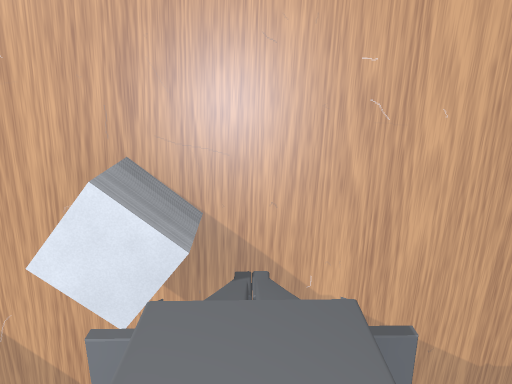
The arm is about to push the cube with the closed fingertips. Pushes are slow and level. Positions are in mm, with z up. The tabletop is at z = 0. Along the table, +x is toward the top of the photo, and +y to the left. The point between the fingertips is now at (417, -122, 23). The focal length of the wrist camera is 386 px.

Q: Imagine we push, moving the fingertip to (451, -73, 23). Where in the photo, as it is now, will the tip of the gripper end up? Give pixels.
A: (134, 214)

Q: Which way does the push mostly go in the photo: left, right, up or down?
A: left

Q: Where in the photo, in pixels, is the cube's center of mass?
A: (125, 237)

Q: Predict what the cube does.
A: It slides, and turns counterclockwise by about 45° (seen from above).
